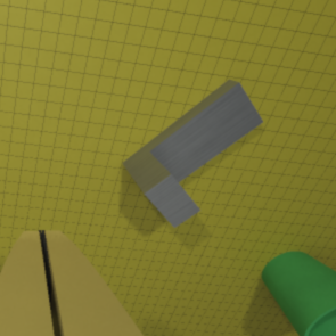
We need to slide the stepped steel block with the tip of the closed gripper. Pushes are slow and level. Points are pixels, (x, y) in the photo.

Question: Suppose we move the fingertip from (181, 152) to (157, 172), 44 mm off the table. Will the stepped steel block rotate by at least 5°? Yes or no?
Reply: Yes
